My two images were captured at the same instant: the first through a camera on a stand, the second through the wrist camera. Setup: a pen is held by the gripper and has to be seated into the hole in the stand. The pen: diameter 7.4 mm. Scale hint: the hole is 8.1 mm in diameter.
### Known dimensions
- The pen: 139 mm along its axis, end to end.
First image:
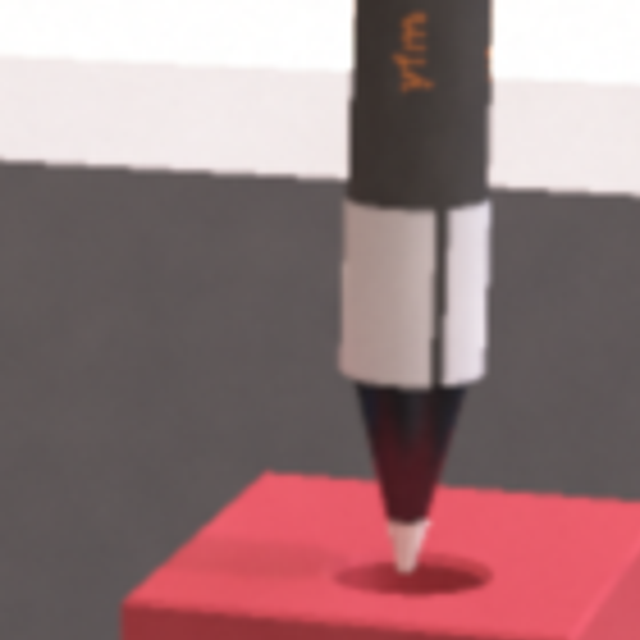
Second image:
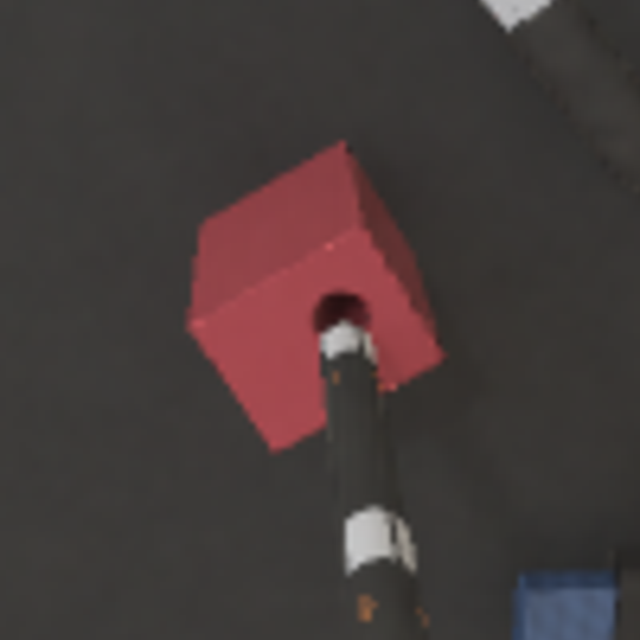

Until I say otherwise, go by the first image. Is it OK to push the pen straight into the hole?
Yes. It's lined up and straight, so push it straight in.
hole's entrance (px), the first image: (408, 572)
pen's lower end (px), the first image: (405, 568)
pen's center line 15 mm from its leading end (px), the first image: (414, 295)
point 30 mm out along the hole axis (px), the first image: (427, 13)
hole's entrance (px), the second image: (341, 319)
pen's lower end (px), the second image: (341, 322)
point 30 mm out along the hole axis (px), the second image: (354, 403)
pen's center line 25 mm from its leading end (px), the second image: (352, 390)
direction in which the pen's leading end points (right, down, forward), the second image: [0.00, -0.47, 0.89]
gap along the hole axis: 0 mm
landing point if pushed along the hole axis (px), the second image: (341, 321)
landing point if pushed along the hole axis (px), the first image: (404, 571)

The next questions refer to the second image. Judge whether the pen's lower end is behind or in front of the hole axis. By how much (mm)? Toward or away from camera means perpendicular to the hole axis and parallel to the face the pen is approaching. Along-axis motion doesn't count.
0 mm
